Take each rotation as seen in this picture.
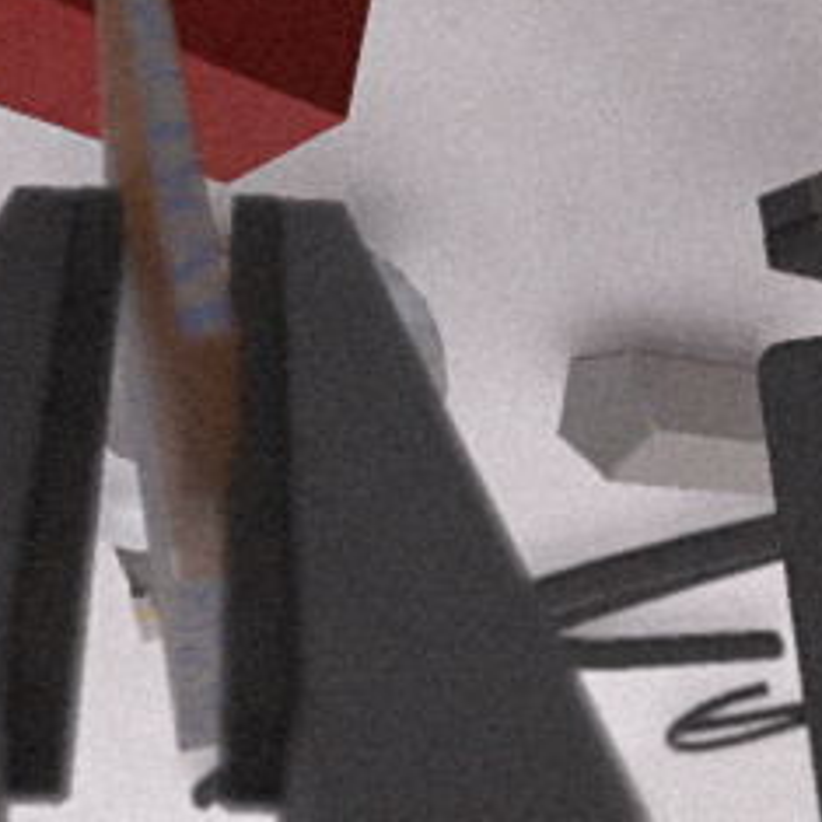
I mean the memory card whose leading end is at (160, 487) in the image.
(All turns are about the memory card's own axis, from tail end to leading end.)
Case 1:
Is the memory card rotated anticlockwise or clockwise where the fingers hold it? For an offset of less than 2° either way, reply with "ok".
anticlockwise
